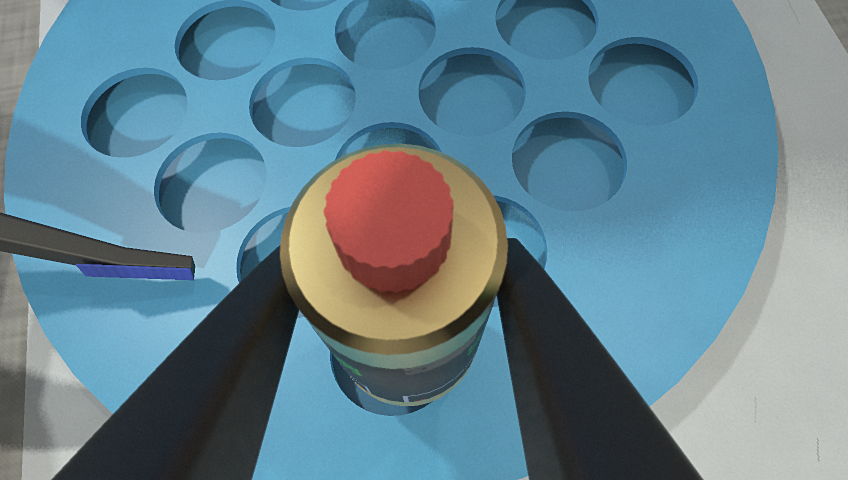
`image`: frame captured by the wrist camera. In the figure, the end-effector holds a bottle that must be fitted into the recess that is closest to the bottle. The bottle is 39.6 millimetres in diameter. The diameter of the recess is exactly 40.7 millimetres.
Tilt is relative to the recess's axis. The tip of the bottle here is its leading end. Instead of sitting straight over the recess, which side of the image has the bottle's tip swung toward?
Left
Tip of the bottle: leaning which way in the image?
Left
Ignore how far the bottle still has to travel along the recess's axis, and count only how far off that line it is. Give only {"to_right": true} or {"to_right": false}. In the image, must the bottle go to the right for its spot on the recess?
{"to_right": false}
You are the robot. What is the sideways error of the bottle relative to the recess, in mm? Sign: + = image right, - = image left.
+5.9 mm
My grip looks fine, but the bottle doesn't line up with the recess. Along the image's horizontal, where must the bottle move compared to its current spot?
To the left of it.
